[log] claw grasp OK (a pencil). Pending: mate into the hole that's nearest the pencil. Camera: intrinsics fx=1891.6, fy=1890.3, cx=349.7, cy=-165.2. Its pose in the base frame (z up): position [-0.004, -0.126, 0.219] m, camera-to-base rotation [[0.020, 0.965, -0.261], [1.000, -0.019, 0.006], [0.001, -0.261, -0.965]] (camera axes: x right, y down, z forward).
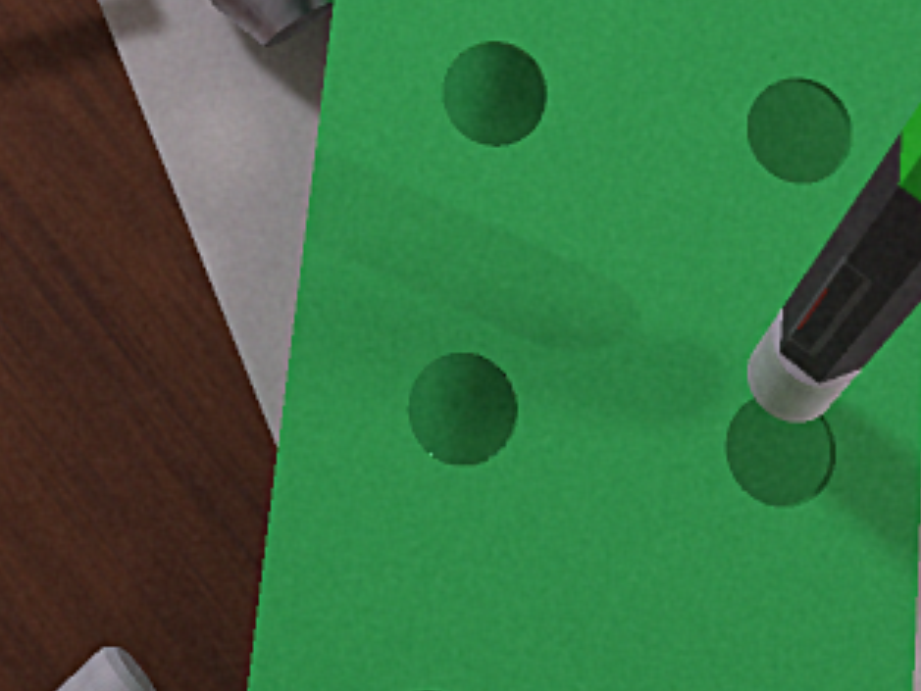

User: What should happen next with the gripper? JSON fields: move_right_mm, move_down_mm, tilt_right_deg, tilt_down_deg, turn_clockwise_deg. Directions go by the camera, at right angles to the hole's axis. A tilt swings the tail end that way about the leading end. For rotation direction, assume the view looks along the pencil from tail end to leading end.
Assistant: {"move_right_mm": 0.4, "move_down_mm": 6.5, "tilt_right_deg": 0, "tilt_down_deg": 16, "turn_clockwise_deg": 0}
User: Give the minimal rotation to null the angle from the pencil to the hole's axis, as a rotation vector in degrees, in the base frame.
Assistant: [0, 16, 0]
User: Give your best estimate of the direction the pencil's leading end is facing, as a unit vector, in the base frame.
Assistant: [0.27, -0.01, -0.96]
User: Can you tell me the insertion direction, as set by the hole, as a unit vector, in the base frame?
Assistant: [0.00, 0.00, -1.00]
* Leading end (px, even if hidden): (789, 380)
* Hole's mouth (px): (780, 449)
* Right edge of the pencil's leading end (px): (822, 380)
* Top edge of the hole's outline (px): (777, 391)
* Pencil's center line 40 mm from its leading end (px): (898, 238)
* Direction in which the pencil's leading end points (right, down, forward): [0.00, 0.51, 0.86]
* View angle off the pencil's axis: 19°
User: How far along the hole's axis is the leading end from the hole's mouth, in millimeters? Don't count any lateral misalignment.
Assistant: Hard to tell from nearly end-on: about 1 to 21 mm. A look from the side would settle it.
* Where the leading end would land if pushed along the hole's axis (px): (772, 378)
